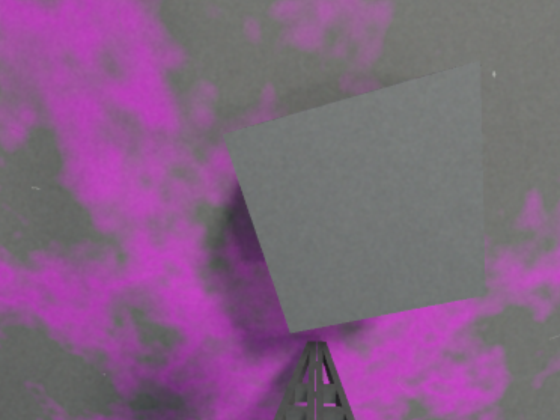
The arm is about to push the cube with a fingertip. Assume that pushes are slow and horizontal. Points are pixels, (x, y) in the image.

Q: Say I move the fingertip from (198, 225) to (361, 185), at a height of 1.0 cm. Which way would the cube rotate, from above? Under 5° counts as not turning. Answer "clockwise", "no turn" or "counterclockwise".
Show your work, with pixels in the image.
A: In the image, it goes mostly right.
The center of mass is at (357, 196). Projected to the push's height, it's at (353, 186).
The push's line passes through the center of mass.
Pushing right, through the center of mass, slides it with almost no turn.
Answer: no turn
